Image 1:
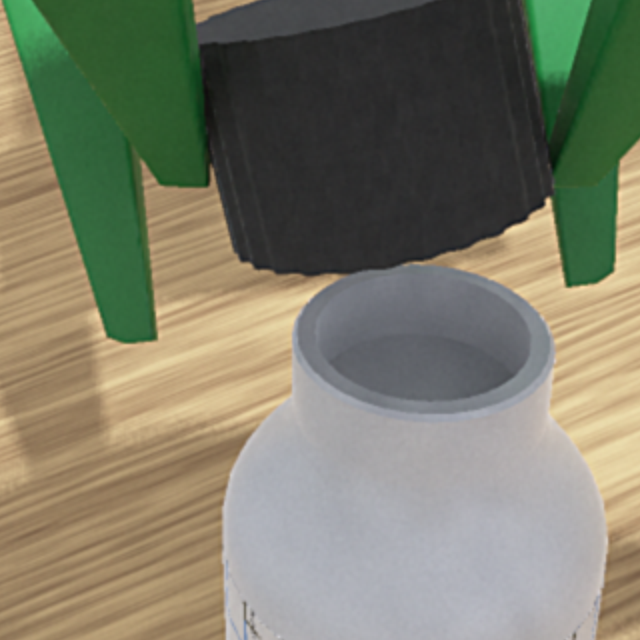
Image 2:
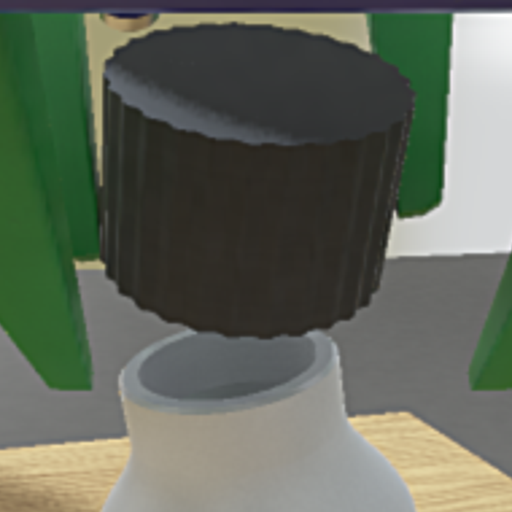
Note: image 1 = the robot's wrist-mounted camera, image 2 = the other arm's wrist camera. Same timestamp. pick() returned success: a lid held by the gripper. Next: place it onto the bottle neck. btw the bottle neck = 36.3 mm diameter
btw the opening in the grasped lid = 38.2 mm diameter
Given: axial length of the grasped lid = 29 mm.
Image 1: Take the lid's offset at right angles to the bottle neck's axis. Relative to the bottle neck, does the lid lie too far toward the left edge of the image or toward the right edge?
It lies too far toward the left edge.
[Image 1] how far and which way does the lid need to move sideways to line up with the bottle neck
4.9 mm right
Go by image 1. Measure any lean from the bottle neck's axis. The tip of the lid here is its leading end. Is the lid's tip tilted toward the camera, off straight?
Yes.
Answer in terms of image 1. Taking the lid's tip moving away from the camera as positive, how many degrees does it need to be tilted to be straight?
12°
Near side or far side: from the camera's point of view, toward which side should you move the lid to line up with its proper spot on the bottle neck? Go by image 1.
Near side
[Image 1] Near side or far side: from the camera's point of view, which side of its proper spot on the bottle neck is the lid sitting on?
Far side
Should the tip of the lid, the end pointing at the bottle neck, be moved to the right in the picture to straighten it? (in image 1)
No
